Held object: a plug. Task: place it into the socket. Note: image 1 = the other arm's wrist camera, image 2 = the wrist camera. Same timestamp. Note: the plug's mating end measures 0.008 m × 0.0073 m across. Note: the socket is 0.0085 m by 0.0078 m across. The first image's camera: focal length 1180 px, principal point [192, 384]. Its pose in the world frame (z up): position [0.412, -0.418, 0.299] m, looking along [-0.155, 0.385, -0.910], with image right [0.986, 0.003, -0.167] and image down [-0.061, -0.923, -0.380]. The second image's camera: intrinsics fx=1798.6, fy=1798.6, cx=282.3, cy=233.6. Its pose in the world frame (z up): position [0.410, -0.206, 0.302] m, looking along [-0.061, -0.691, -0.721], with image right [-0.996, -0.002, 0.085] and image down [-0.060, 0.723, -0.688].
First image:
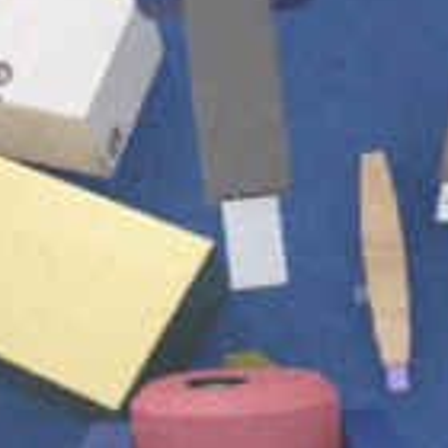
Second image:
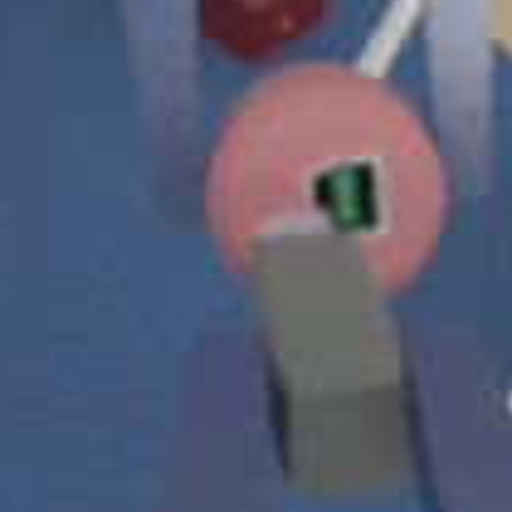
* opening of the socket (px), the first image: [216, 382]
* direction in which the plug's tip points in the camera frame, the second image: [-0.09, -0.31, 0.95]
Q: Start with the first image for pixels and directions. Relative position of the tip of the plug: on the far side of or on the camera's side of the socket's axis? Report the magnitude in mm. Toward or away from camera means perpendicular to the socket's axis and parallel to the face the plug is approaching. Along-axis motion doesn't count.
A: 2 mm to the far side
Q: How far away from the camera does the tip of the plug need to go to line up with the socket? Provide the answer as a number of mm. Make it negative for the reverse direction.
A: -2
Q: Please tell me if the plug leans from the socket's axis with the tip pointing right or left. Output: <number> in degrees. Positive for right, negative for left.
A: 4
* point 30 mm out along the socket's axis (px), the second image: [361, 266]
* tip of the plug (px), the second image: [293, 245]
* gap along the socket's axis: 12 mm
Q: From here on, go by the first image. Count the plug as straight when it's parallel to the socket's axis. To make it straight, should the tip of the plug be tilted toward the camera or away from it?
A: The tip should be tilted 4° away from the camera.
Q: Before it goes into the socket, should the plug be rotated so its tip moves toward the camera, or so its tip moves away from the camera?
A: It should be rotated so its tip moves away from the camera.
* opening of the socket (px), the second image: [345, 198]
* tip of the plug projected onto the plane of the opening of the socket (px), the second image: [290, 218]
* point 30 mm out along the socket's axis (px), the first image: [203, 158]
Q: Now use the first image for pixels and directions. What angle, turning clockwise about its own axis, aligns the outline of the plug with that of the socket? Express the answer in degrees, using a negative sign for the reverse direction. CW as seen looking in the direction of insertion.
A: -3
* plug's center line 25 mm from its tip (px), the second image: [316, 326]
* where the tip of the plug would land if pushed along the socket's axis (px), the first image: [264, 377]
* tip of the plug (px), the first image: [259, 287]
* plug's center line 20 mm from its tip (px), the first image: [242, 139]
